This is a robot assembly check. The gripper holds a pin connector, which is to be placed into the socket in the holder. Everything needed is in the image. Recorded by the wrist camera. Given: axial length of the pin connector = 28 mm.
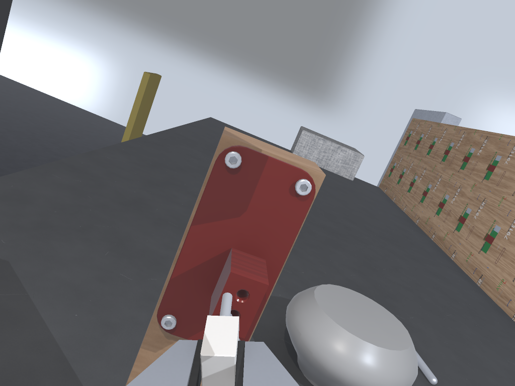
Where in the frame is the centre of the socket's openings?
(237, 306)
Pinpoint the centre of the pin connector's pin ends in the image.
(227, 306)
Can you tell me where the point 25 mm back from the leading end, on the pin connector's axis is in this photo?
(219, 369)
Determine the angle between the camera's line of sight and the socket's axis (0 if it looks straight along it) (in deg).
31.0°
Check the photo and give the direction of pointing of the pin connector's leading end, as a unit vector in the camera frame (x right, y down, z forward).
[0.02, -0.43, 0.90]
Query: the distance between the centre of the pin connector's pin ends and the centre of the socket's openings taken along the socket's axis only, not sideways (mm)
2.2 mm
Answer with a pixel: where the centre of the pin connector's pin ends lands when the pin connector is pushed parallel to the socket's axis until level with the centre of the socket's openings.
(227, 302)
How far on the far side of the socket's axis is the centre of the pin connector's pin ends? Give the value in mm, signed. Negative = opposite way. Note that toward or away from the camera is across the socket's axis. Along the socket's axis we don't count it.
-1.1
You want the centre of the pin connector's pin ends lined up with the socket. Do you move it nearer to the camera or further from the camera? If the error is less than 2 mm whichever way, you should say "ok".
ok
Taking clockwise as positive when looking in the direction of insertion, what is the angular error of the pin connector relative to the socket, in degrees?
-20.6°
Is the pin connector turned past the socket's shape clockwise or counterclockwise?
counterclockwise
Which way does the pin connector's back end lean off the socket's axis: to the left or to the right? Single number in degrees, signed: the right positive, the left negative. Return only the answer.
-2.8
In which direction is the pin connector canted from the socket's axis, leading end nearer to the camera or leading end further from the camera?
nearer
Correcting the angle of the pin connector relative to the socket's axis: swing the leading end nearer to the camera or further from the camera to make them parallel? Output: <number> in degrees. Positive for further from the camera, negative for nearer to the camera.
9.6
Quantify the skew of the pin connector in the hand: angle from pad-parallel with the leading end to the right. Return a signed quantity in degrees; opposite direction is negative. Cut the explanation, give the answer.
0.7
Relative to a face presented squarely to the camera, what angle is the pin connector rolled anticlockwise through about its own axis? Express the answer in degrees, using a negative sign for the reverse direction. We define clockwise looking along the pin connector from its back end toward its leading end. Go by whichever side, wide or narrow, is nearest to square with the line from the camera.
5.7
